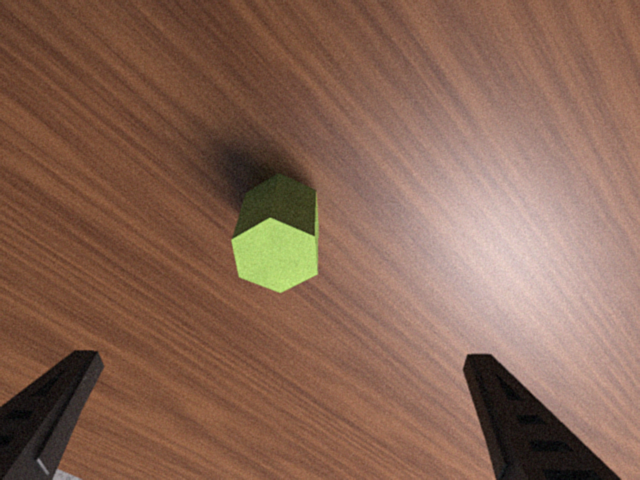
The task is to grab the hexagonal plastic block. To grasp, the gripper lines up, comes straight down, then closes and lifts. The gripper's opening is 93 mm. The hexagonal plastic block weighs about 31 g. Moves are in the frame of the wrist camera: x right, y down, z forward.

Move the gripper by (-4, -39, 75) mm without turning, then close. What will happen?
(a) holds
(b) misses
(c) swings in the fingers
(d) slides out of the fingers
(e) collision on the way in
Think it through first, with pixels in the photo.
Open fingertips: (180, 220) and (396, 221)
Their height above the table: 19 mm
Way in: clear.
The fingers overlap it by 19 mm from their tips.
Width at the pads: 32 mm
Once gripped, the pads press on it head-on.
Weight: about 31 g
Center of mass: (279, 231), 5 mm horizontally from the middle of where it's gripped
The pads can hold that.
Answer: a

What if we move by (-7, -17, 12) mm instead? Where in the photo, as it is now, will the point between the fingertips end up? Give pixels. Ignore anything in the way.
(263, 287)

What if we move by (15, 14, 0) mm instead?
(339, 414)
